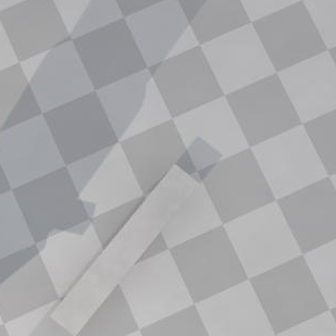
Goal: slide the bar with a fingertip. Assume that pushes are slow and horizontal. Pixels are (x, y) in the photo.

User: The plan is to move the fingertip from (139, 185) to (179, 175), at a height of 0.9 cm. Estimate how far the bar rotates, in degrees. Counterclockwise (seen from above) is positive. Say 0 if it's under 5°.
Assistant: -11
